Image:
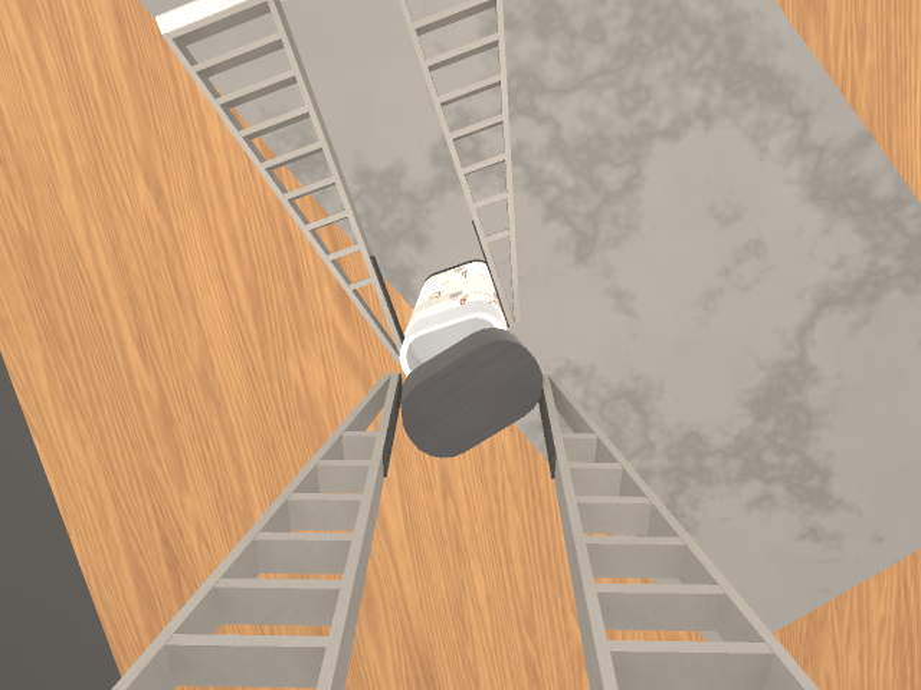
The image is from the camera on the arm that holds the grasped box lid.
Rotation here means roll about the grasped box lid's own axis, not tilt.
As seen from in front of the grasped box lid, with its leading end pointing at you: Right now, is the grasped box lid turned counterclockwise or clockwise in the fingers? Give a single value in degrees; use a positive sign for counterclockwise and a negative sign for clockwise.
-31
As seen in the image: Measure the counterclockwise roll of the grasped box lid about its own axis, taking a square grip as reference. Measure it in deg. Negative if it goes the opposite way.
+31
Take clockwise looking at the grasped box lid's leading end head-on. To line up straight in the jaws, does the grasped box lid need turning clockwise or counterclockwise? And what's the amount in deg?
counterclockwise, 31°
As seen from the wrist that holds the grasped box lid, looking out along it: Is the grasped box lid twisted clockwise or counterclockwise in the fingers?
counterclockwise
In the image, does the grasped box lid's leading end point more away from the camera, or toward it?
away
